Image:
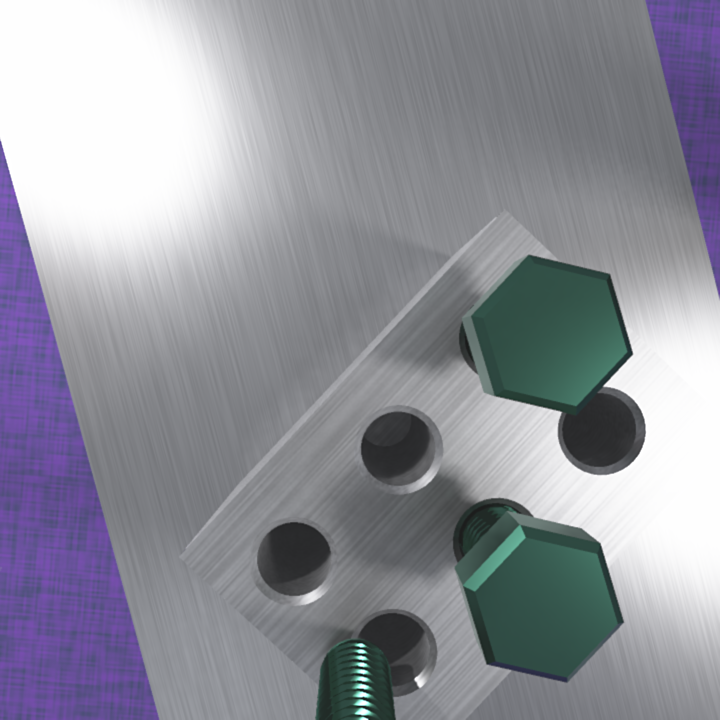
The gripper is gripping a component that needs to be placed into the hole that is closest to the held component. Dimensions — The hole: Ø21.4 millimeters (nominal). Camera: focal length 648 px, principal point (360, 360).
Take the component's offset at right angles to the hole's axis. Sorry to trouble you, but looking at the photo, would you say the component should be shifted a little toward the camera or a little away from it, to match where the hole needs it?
toward

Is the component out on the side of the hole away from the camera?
Yes

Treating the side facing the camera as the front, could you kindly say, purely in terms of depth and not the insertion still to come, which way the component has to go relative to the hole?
Toward the front

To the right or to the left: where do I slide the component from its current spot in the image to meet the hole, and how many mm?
To the right, 11 mm

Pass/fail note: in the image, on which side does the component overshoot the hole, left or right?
Left
